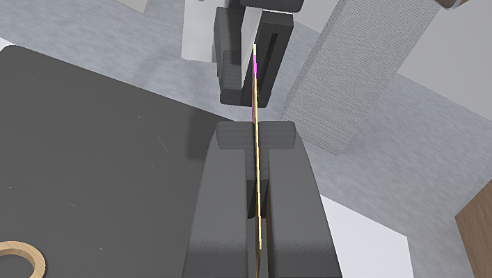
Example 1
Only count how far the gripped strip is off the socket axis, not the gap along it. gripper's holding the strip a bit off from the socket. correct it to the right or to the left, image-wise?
to the right

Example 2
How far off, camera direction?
7.2 mm too close to the camera.

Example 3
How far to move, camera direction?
7.2 mm away from the camera.

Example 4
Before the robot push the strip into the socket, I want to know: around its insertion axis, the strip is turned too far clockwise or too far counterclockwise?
Too far counterclockwise

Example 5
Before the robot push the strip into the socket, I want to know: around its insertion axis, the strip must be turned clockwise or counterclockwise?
Clockwise

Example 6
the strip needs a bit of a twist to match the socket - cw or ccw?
cw
